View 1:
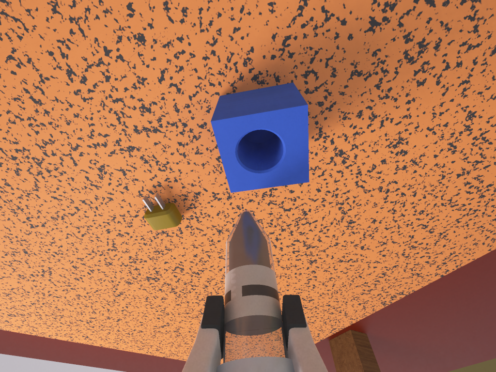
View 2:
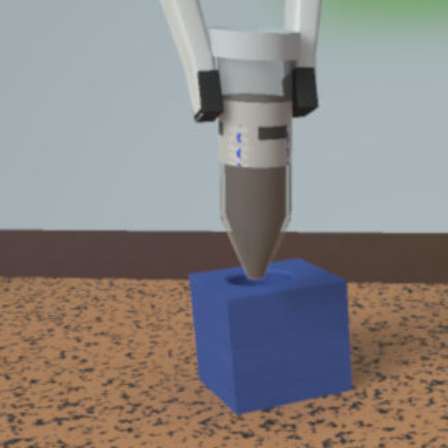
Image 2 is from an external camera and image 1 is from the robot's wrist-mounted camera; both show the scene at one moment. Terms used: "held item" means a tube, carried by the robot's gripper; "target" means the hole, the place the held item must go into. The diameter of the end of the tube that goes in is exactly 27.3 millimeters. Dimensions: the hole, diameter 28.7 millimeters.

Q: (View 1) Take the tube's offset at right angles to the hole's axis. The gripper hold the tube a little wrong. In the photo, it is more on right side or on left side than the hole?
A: Left side
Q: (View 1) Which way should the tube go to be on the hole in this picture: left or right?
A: right
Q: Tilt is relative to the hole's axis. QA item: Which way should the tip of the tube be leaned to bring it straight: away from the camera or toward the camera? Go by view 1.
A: The tip should be leaned 5° away from the camera.
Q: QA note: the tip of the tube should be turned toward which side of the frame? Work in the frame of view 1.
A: Right
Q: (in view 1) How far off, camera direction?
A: 41.7 mm too far from the camera.
